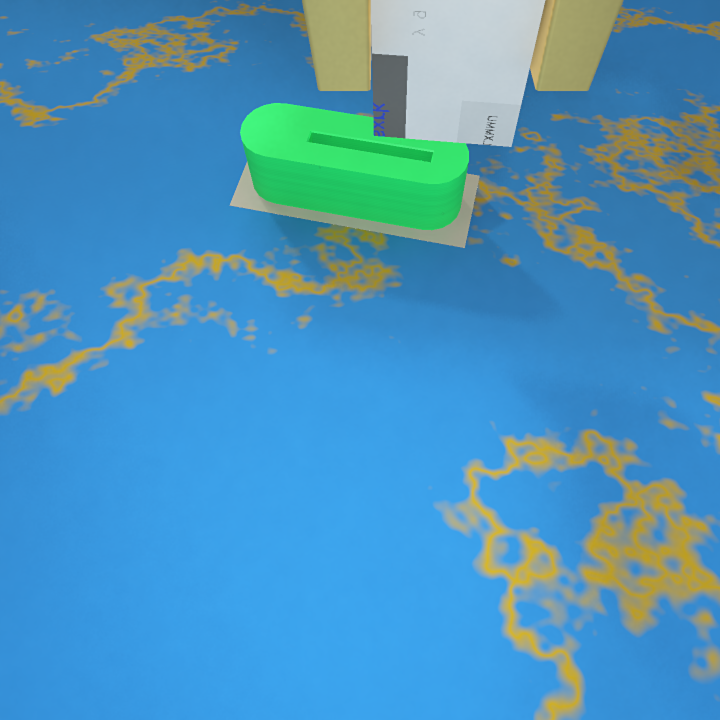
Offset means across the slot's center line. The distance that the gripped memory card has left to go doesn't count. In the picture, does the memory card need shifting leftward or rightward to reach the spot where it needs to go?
It needs shifting leftward.

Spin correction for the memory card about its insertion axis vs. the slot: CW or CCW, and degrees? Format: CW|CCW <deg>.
CW 5

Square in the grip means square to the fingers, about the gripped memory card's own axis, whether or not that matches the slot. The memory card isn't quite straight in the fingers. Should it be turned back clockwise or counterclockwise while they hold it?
It should be turned back counterclockwise, 7 degrees.

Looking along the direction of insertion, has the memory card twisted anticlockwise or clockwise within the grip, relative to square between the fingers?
clockwise

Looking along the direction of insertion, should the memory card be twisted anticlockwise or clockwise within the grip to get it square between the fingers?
anticlockwise

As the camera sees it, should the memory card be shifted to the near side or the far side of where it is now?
the far side

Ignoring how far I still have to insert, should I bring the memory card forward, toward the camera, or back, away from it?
I should bring it back.

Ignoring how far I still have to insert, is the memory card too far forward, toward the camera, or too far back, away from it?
It's too far forward.
